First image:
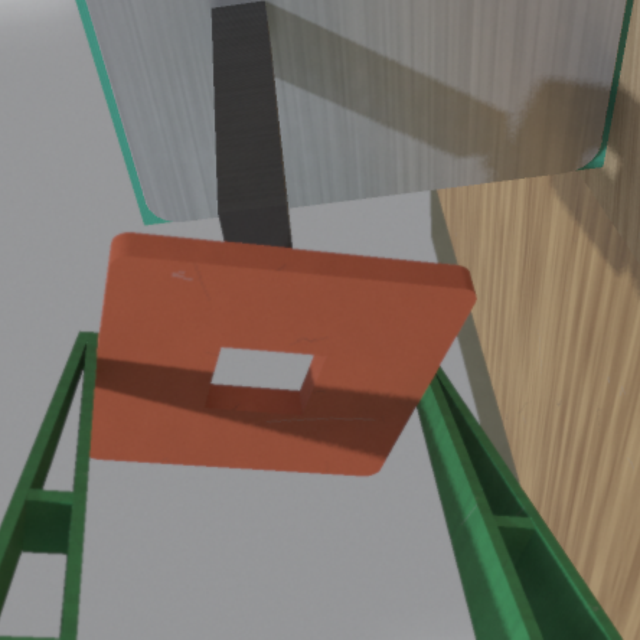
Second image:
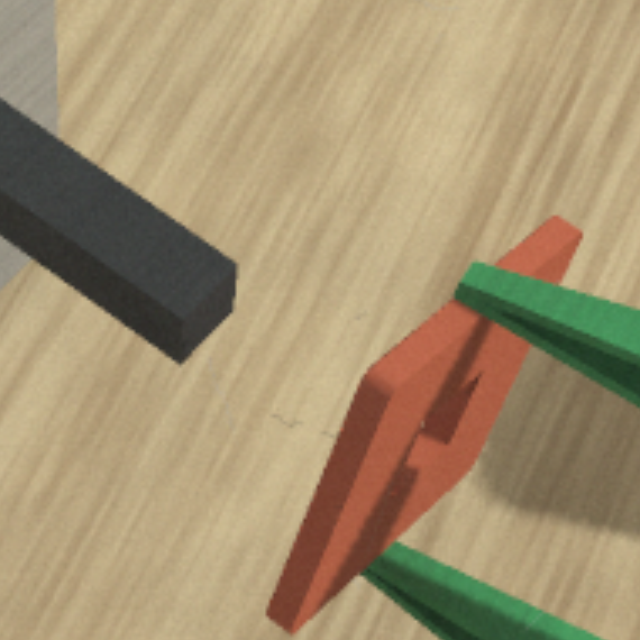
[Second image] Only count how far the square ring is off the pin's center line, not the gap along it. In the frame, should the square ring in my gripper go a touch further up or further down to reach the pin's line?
down

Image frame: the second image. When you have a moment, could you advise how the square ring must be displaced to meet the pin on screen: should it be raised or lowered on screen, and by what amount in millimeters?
Lowered, 4.4 mm

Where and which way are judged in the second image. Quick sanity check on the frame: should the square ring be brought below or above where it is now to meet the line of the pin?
Below

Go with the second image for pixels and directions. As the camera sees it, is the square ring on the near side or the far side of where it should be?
the far side
